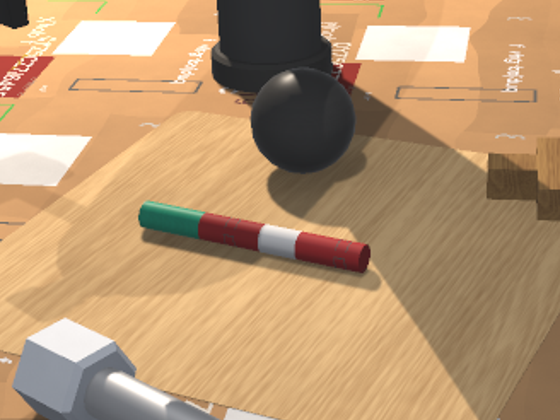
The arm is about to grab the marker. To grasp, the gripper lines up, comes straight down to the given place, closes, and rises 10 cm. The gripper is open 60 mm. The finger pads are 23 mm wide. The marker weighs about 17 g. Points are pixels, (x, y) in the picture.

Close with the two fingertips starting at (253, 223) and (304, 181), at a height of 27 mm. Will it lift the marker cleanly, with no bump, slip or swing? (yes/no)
no
